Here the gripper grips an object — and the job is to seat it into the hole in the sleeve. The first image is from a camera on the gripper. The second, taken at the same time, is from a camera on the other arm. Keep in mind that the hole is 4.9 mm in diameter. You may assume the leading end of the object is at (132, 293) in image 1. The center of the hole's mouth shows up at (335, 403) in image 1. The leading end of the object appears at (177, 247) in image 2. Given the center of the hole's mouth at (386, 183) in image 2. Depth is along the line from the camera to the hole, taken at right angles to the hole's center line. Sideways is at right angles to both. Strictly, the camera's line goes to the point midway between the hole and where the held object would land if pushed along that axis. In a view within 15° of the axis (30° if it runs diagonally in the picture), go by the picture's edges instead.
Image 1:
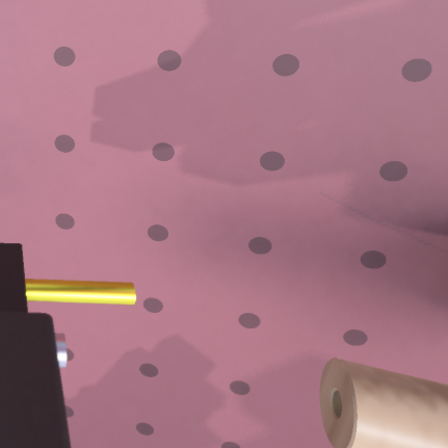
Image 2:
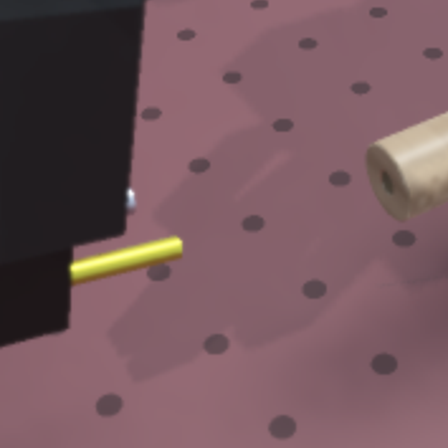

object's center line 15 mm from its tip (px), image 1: (64, 291)
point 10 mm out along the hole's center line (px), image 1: (280, 389)
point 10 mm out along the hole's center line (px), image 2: (342, 202)
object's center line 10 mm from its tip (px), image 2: (129, 259)
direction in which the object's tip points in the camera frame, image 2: [0.83, -0.22, 0.50]
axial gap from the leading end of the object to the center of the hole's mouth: 41 mm
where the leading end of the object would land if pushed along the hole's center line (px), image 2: (358, 171)
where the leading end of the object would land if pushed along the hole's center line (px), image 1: (341, 342)
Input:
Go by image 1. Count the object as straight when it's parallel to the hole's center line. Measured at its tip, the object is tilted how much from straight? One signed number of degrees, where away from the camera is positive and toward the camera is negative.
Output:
+9°
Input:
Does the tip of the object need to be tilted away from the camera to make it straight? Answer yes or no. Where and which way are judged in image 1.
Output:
no
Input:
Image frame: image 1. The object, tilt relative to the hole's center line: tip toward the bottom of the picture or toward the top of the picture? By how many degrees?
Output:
11° up
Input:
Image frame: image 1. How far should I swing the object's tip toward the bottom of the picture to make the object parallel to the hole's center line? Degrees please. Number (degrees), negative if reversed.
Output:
11
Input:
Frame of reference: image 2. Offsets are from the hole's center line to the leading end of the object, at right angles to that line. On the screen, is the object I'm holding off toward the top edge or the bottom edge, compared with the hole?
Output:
top
